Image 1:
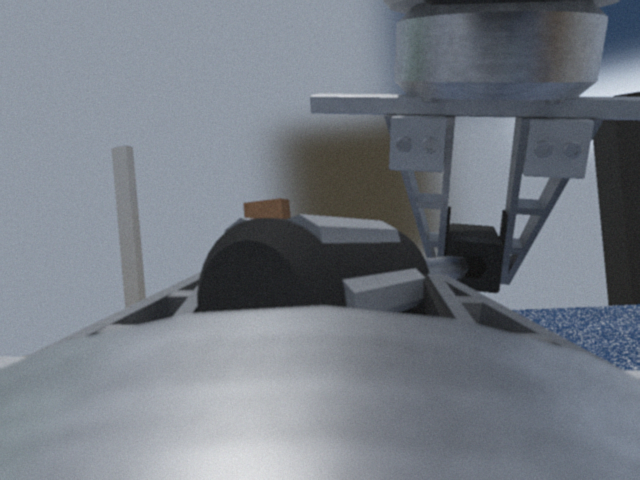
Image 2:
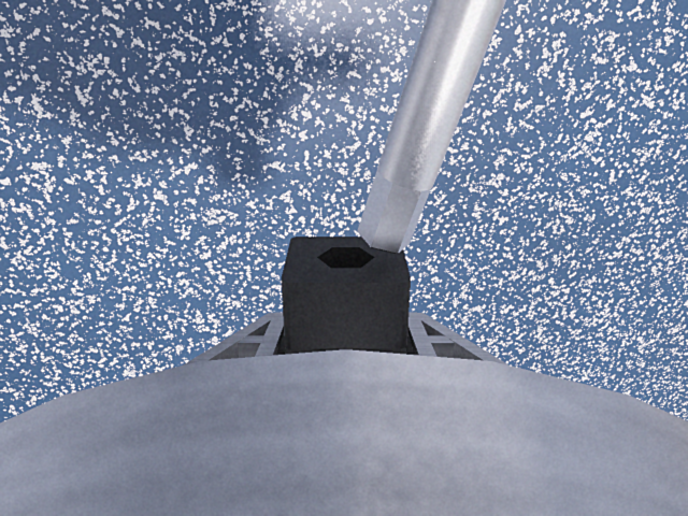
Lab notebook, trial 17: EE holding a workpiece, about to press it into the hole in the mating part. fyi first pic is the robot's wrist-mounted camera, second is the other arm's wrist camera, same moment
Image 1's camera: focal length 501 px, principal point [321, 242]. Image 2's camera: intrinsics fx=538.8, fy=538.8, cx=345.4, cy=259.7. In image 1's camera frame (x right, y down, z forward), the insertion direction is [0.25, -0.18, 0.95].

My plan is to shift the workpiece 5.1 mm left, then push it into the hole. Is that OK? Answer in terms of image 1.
No. That move goes the wrong way. Tilt the workpiece's back end 15° right and 9° toward the bottom of the picture, pivoting on its tip. Move the workpiece 5.1 mm right. Then guide it straight in.

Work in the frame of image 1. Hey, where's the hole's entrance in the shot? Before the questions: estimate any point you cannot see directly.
[473, 267]

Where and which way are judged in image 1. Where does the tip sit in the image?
[457, 267]

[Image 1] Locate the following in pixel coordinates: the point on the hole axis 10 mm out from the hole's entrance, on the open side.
[475, 274]

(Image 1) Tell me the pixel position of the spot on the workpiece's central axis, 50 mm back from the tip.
[401, 277]

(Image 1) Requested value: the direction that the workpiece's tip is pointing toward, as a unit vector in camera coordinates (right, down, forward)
[0.49, -0.01, 0.87]

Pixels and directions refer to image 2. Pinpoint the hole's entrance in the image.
[345, 257]

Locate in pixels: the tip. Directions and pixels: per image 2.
[382, 240]

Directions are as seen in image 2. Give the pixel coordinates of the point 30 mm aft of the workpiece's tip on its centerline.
[464, 13]

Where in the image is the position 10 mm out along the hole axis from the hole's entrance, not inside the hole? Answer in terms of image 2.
[345, 188]

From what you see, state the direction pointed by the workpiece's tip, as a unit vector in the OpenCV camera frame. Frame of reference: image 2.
[-0.26, 0.81, 0.53]

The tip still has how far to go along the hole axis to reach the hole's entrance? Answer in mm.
2.6 mm

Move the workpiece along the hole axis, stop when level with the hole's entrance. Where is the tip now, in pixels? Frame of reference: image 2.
[381, 257]

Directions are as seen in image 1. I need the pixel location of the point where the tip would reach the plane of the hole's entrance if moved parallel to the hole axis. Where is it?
[457, 265]

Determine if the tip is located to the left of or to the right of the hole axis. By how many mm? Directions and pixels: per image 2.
right, 5.1 mm

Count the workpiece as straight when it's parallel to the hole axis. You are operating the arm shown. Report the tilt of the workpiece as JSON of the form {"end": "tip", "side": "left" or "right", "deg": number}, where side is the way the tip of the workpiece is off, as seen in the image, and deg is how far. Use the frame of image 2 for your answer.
{"end": "tip", "side": "left", "deg": 15}

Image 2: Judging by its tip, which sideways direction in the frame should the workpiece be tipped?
Right
